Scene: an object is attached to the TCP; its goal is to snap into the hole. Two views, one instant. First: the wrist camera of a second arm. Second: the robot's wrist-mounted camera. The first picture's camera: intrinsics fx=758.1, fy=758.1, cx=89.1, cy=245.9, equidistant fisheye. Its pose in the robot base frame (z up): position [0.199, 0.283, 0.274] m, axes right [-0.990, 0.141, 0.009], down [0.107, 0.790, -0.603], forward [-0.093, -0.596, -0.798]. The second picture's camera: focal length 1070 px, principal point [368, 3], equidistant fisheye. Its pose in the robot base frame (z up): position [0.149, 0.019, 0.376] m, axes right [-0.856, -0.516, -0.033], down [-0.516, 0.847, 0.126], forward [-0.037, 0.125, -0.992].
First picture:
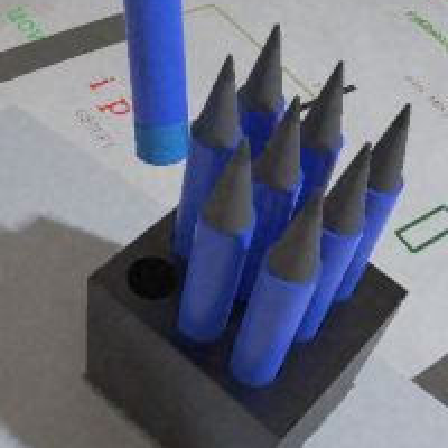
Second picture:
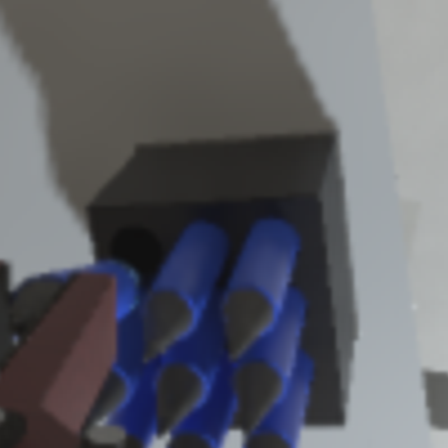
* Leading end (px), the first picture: [163, 155]
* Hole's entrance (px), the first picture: [152, 277]
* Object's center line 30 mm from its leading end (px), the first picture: [156, 48]
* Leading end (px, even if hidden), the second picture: [112, 288]
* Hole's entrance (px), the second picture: [136, 251]
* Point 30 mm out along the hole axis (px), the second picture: [110, 289]
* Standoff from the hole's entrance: 0.0452 m
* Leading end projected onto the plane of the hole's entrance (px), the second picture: [152, 231]
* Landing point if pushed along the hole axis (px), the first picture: [150, 255]
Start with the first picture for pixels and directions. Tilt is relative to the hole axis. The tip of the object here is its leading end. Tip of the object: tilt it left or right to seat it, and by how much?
Left by 9°
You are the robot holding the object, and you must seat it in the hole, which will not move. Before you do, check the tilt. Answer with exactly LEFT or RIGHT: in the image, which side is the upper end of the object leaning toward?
LEFT
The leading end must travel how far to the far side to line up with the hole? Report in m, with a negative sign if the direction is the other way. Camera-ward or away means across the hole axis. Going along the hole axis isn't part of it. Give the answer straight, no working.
-0.0084
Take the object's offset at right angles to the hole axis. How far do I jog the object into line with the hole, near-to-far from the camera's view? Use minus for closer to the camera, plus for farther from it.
-8.4 mm
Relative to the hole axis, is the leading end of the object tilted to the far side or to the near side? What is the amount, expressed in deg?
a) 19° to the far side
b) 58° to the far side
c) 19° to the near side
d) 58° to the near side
c
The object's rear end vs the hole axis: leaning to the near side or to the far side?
Far side
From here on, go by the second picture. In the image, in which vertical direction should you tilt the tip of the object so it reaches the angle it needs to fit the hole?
Up
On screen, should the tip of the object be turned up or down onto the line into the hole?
up
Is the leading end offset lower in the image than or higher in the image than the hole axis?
Higher
